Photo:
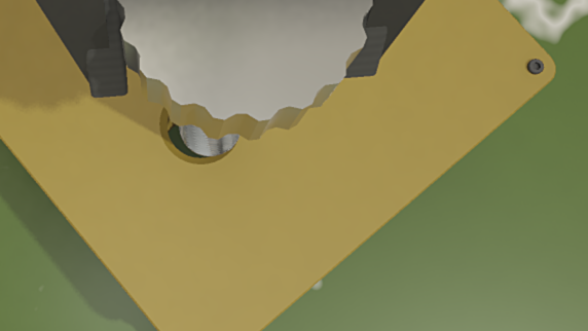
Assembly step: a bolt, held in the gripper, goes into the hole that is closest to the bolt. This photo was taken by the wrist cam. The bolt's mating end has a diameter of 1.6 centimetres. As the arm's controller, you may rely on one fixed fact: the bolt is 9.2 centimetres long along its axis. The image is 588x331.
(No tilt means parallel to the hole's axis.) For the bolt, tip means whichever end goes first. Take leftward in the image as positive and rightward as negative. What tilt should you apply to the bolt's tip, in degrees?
2°
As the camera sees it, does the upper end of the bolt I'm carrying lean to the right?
No
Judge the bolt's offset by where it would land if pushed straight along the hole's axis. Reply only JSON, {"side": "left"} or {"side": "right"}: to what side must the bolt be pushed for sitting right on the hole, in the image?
{"side": "left"}
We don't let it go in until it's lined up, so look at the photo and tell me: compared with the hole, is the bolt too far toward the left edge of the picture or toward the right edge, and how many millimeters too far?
Toward the right edge, 2.1 mm
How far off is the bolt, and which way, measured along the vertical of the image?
1.2 mm toward the bottom
